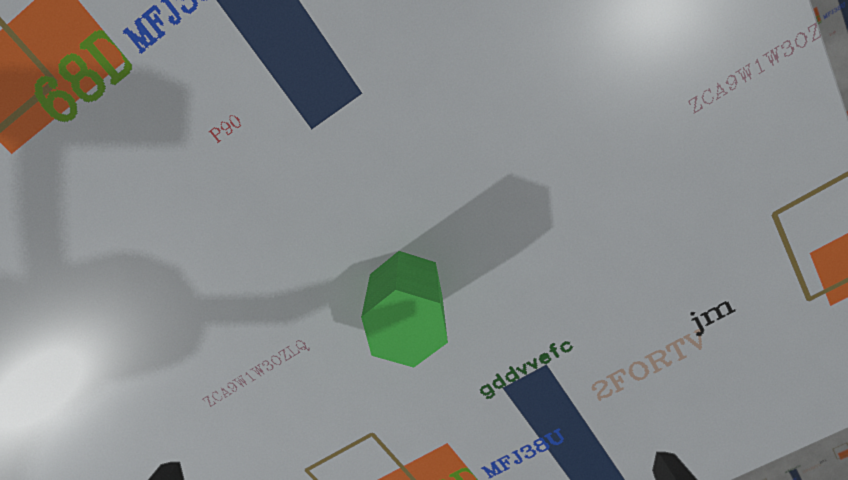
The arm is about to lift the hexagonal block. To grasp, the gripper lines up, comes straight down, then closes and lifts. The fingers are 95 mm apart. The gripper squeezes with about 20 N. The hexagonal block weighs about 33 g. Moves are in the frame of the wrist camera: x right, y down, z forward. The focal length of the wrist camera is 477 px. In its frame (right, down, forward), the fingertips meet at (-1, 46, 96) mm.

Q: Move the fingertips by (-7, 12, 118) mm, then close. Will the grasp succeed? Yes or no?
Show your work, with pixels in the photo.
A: Open fingertips: (300, 369) and (512, 365)
Their height above the table: 28 mm
Way in: clear.
Between the pads: nothing. They close 6 mm to the side of it.
Answer: No

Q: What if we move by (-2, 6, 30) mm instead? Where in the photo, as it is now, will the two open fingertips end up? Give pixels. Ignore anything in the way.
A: (232, 438) and (591, 431)

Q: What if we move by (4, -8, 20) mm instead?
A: (238, 398) and (629, 390)

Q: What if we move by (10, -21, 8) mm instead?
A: (249, 357) and (682, 350)
